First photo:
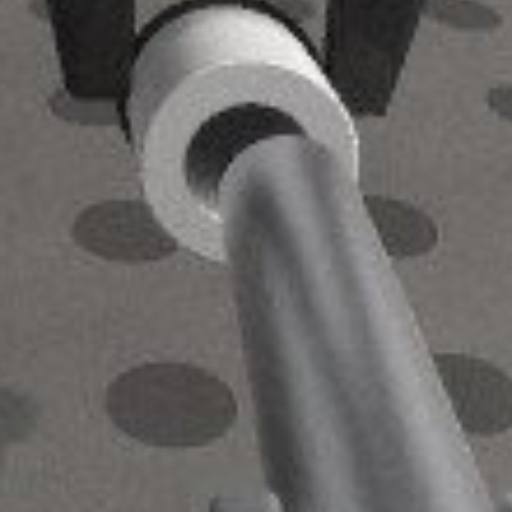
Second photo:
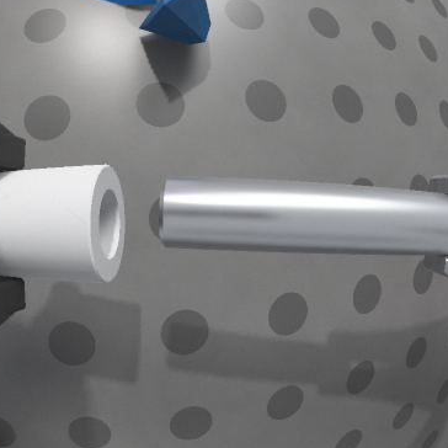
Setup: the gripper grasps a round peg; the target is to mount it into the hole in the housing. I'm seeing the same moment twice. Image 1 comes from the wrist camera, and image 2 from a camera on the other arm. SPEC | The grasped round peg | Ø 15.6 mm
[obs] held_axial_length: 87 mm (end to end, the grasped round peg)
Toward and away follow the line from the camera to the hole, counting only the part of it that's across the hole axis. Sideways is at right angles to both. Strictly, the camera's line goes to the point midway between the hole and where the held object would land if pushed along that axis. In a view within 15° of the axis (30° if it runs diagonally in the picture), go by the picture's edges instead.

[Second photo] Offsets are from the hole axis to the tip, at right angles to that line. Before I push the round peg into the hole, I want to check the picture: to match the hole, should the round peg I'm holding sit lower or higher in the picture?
lower
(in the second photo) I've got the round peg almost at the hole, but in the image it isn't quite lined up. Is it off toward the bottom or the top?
top
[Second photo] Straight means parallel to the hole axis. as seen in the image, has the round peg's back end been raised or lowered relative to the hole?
it's been lowered.
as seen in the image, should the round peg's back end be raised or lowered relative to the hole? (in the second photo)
it should be raised.
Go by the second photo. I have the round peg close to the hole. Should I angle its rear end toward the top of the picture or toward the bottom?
Top
